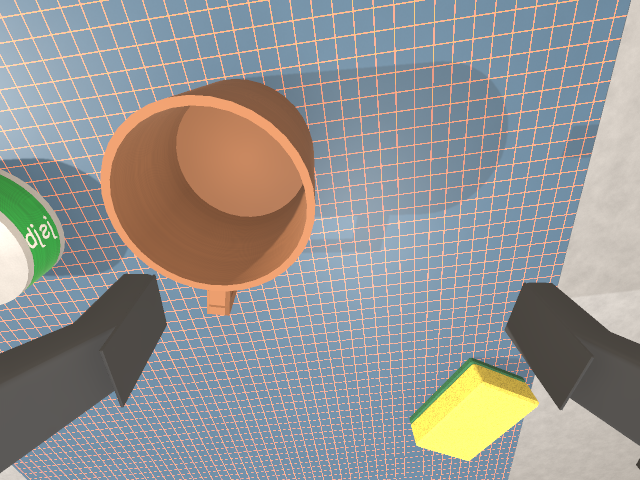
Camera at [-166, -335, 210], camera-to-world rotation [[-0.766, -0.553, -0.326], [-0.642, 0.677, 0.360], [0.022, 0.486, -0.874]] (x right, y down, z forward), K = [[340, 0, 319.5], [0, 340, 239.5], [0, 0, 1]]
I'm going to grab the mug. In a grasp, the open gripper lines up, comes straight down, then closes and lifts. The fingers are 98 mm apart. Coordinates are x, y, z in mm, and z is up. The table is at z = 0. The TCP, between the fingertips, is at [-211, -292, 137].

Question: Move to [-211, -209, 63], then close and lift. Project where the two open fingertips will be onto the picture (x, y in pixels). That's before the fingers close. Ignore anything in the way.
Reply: [141, 306] and [318, 309]

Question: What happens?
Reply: It's held firmly, and lifts cleanly.
